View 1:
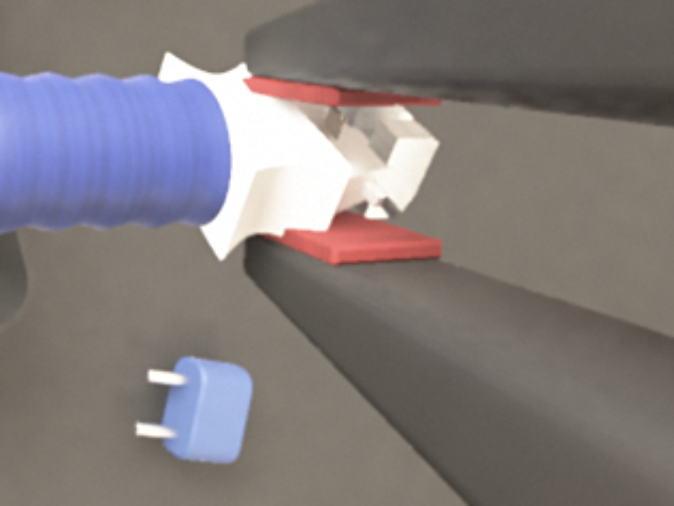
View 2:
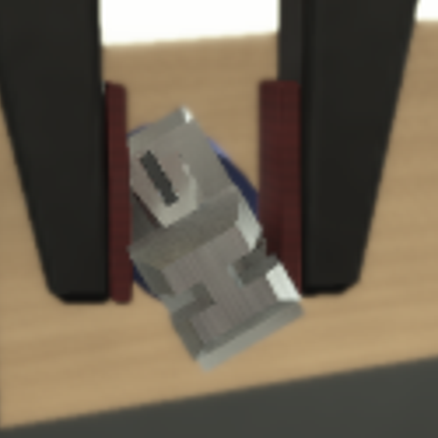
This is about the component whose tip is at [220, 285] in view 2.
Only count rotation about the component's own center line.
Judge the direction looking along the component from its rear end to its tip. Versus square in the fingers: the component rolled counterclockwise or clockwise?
clockwise
